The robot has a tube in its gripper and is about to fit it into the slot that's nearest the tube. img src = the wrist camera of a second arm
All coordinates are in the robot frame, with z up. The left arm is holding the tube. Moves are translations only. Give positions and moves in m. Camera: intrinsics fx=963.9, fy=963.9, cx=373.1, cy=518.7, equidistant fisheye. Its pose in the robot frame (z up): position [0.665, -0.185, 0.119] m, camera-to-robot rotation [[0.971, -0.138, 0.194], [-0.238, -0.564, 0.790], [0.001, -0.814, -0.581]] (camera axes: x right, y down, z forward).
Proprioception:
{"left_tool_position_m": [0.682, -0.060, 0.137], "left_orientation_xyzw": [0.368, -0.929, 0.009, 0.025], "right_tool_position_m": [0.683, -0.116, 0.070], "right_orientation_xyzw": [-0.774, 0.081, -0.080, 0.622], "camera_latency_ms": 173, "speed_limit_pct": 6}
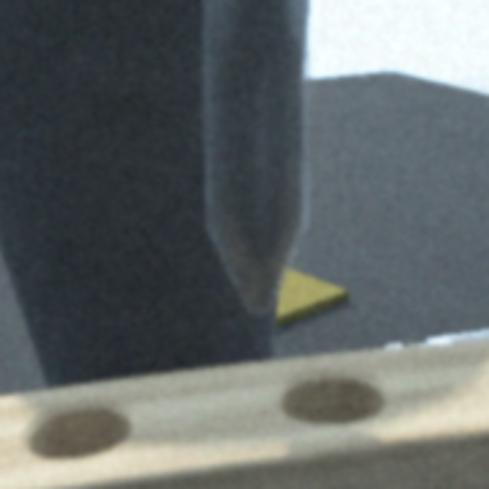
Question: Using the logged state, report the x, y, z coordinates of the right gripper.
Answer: [0.683, -0.116, 0.070]

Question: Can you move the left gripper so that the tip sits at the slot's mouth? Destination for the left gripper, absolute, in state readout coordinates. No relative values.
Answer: [0.690, -0.067, 0.126]
